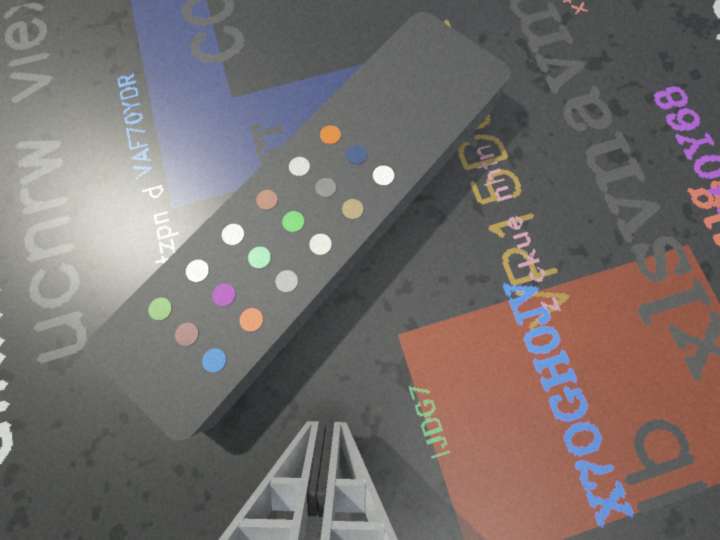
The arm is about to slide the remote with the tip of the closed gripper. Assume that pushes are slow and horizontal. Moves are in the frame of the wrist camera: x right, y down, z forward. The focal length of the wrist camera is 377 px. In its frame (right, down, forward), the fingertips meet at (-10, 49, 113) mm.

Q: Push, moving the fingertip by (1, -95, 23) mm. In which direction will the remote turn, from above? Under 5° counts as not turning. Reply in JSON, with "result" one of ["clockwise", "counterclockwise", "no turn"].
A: {"result": "no turn"}
